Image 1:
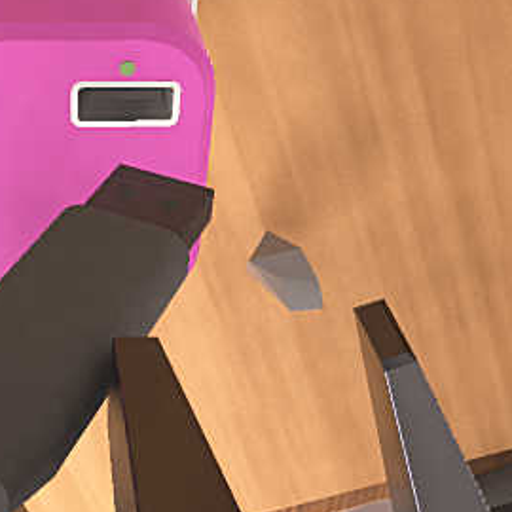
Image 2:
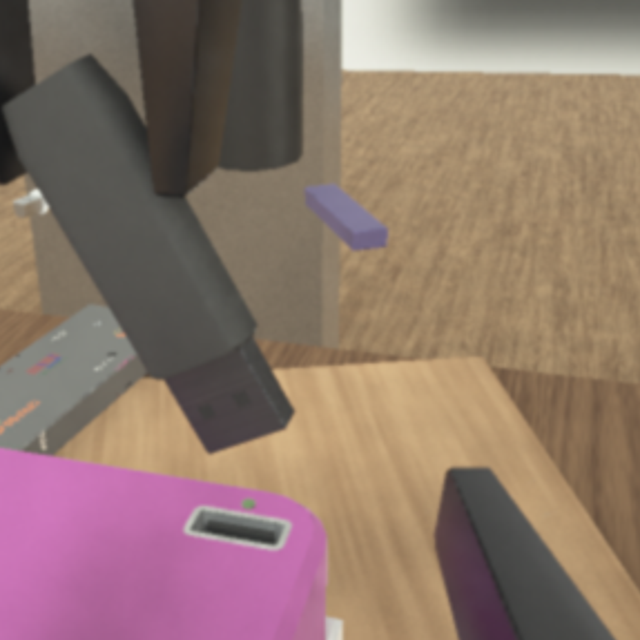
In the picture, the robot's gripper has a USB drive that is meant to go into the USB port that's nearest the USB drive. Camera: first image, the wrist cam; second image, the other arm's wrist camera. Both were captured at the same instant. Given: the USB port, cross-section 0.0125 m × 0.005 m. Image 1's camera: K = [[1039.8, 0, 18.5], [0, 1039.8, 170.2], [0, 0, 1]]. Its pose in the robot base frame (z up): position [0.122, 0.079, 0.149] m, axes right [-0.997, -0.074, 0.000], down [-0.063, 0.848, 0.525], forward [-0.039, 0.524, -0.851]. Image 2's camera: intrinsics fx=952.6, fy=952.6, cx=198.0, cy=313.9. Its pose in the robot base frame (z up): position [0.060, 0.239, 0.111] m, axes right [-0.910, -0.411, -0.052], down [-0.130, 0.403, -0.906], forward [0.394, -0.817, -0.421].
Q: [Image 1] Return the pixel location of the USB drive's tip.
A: [165, 191]
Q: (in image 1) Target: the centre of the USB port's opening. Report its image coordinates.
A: [125, 104]
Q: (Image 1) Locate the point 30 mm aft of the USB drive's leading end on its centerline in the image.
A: [50, 337]
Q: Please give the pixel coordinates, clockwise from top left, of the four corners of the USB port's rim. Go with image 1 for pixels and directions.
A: [78, 87], [174, 86], [171, 120], [77, 121]
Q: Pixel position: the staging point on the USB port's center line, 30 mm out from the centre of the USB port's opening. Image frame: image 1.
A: [150, 236]
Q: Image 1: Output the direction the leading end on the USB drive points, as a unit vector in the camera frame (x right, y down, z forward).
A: [0.48, -0.46, 0.75]
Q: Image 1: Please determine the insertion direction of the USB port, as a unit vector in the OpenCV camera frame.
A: [0.00, -0.53, 0.85]
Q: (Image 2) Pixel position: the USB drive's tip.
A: [251, 434]
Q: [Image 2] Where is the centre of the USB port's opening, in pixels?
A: [237, 527]
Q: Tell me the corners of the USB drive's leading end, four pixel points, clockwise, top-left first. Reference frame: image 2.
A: [219, 438], [296, 411], [287, 429], [207, 456]
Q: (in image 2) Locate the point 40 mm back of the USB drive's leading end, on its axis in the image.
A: [89, 155]
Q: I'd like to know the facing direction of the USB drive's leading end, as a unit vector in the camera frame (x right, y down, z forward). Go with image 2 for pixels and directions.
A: [0.49, 0.85, 0.21]
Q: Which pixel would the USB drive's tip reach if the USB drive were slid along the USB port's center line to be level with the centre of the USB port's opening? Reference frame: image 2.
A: [255, 543]
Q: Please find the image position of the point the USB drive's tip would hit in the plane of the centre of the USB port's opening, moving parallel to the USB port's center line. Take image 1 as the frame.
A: [149, 120]
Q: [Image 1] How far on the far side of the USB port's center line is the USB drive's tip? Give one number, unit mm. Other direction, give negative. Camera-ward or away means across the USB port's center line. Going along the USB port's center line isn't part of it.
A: 3.2
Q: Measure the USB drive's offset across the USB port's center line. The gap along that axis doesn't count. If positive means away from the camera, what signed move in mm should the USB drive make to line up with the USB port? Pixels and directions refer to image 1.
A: -3.2 mm
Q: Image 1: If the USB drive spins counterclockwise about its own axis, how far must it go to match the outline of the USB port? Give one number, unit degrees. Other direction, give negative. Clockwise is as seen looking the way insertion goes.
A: 0.9
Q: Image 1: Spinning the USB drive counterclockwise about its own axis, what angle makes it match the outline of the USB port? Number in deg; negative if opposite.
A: 0.9
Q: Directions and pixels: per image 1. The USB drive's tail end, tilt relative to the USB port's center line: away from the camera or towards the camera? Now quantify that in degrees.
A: Towards, 7.5°
